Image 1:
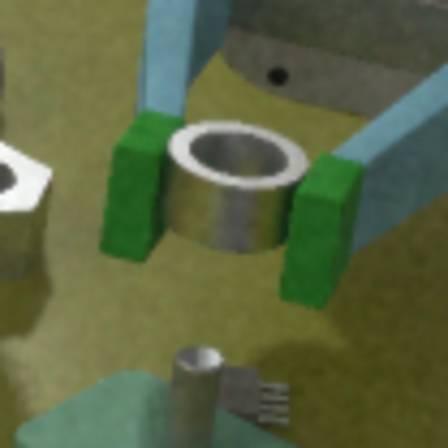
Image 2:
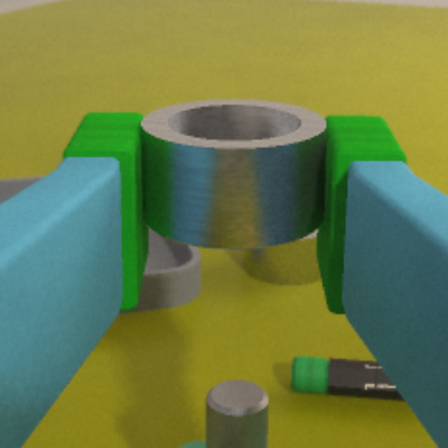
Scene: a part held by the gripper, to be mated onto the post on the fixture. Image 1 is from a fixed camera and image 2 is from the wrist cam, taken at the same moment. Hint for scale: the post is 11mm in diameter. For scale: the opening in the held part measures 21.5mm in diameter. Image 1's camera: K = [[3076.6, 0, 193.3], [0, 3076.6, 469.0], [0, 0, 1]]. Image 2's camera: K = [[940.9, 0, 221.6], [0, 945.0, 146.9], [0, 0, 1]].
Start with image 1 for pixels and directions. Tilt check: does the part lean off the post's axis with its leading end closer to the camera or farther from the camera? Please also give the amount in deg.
0°
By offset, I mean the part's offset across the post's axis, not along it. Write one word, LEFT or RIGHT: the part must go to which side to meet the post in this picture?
LEFT
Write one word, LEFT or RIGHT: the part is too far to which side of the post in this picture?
RIGHT
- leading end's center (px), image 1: (227, 220)
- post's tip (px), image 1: (200, 356)
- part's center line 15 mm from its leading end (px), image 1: (238, 157)
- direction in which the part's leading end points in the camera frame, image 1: [-0.14, 0.83, 0.53]
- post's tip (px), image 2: (237, 393)
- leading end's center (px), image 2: (233, 215)
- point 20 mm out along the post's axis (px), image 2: (239, 289)
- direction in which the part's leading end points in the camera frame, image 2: [0.00, 0.96, 0.29]
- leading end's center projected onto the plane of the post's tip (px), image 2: (231, 397)
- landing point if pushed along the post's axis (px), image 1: (206, 355)
